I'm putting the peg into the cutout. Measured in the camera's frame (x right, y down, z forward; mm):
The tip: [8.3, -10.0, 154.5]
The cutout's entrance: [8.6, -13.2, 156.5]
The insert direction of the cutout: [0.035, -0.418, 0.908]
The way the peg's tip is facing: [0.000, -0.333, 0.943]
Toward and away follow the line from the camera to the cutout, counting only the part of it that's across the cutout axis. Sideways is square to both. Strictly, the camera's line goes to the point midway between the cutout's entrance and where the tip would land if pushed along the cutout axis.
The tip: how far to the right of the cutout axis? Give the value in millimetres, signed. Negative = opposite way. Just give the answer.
-0.3

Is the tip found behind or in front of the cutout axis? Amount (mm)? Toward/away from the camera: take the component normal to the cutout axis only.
2.0 mm behind

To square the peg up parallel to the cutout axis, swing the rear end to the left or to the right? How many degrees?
2° left
